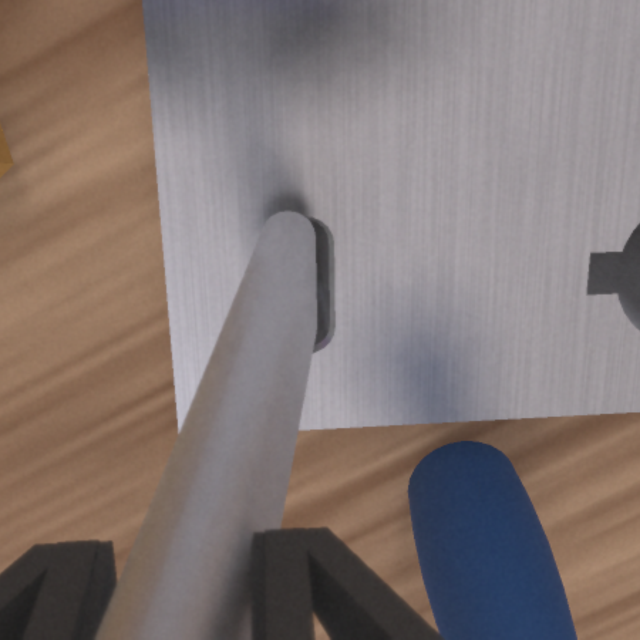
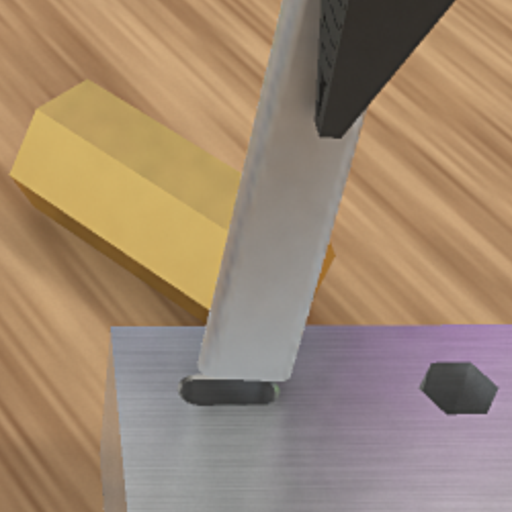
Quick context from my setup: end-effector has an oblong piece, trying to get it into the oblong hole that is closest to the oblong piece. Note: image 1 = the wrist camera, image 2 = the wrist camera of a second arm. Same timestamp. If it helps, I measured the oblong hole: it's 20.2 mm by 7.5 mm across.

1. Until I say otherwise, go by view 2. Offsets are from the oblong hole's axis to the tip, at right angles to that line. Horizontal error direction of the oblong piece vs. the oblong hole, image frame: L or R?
R
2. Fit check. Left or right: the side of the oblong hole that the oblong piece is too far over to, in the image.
Right
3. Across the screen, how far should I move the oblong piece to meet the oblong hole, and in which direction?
2 mm to the left
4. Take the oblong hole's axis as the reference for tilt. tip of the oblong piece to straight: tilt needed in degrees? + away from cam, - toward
+9°
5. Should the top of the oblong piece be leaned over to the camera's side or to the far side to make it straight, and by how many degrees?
To the camera's side, 9 degrees.
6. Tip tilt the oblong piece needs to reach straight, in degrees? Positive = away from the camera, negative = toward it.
+9°
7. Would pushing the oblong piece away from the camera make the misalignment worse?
Yes
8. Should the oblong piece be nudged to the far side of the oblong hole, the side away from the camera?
No
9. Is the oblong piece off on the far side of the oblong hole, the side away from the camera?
Yes
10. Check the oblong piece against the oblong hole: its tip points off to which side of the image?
Left
